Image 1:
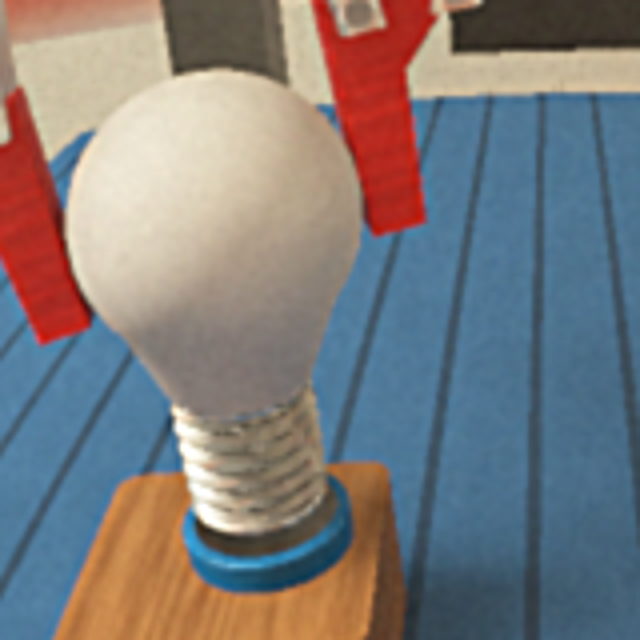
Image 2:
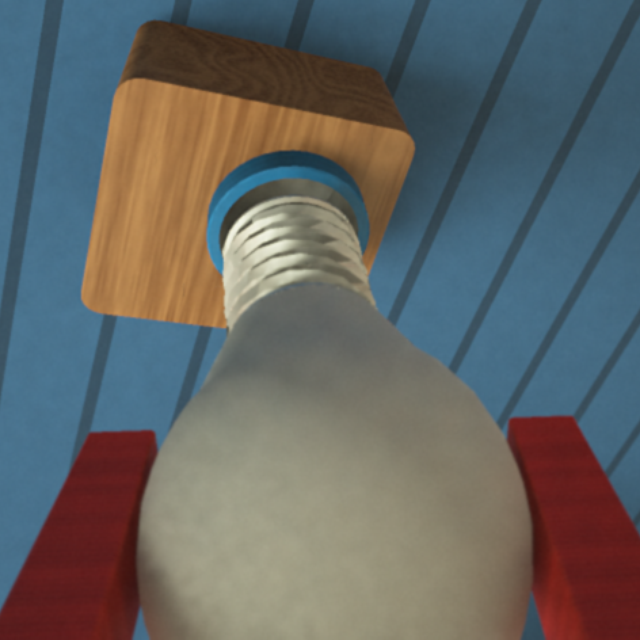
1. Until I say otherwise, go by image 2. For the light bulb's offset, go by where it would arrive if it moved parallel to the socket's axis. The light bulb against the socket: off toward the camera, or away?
toward the camera
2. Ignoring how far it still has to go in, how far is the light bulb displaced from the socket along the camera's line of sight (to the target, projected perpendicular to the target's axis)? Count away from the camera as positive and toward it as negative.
-0.6 mm
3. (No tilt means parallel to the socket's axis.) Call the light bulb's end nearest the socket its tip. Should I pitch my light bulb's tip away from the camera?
Yes.
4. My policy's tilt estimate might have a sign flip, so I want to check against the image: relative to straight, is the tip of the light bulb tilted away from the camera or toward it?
The tip is tilted toward the camera.
